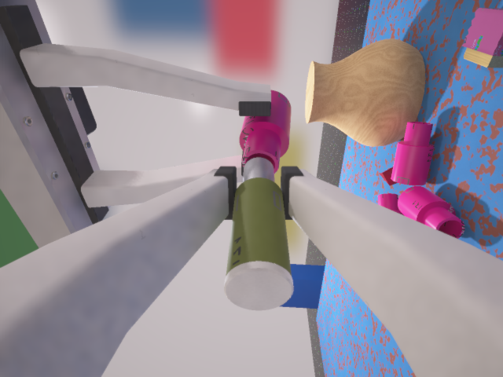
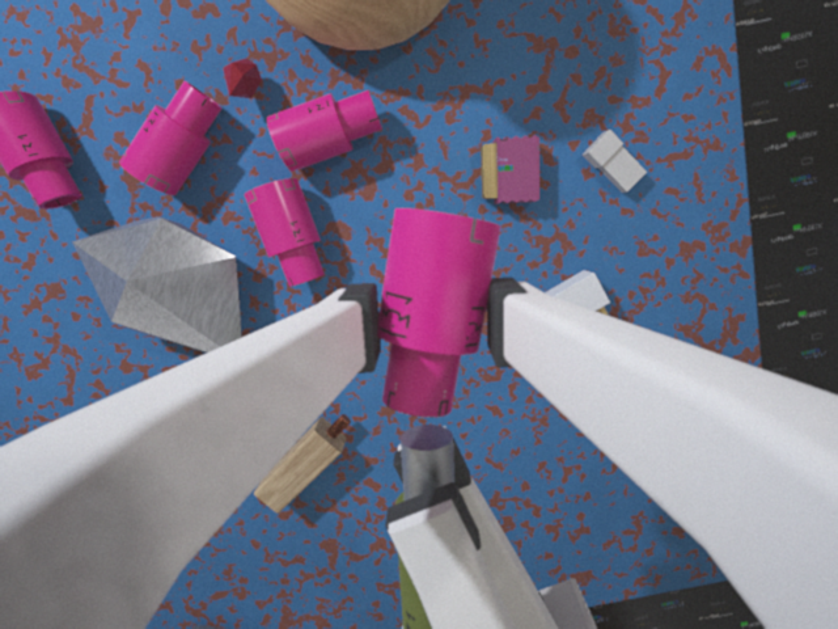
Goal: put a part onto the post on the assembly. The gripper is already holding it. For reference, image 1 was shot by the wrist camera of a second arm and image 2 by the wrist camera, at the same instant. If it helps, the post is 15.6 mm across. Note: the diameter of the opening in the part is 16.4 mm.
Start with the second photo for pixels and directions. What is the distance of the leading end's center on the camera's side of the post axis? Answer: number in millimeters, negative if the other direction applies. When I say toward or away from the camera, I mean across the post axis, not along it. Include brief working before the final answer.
The second photo: leading end at [416, 404], post at [426, 437]
The first photo: leading end at [260, 164], post at [258, 170]
Let g be the gap along the axis, d the offset away from the second photo's camera, and s the offset to the right in the second photo
s ≈ -2.4 mm
In the second photo it looks 9.3 mm out along the axis: 0.88 g + 0.48 d = 9.3
In the first photo it looks 0.9 mm across the axis (right is positive): 1.0 d + 0.04 s = 0.9
Solving: g = 10.0 mm, d = 1.0 mm
Final answer: -1.0
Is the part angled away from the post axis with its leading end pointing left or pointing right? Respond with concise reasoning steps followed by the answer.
Leading end at [416, 404]
50 mm back along its center line: [445, 234]
If it were straight, that would be at [407, 232]
The difference has a component of 37.7 px right
At about 3.63 px/mm, that's 37.7 / 3.63 = 10.4 mm
Its back end leans asin(10.4 / 50) = 12° that way, so its leading end points left
Final answer: Left
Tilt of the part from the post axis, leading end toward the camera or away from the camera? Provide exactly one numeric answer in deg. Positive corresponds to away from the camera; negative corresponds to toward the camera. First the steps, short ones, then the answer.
If it were straight, the part would be seen about 65° from end-on
It's seen about 72° from end-on
Its back end leans 72 - 65 = 7° away from the camera, so its leading end points toward the camera
Final answer: -7
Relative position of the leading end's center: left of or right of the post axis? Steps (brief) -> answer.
Leading end at [416, 404], post at [426, 437]
Gap along the axis ≈ 10.0 mm
Pushed straight on, it lands at [418, 435]
Its miss has a component of 8.2 px left
Scale that way ≈ 3.37 px/mm
Offset = 8.2 / 3.37 = 2.4 mm
Final answer: Left
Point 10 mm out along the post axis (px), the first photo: [258, 160]
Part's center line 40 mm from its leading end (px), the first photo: [267, 122]
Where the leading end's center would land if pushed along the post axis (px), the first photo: [260, 174]
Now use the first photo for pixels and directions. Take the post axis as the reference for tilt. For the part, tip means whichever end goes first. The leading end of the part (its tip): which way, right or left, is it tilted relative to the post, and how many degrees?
Left, 7°
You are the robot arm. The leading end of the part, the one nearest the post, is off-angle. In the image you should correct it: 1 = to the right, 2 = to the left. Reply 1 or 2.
1
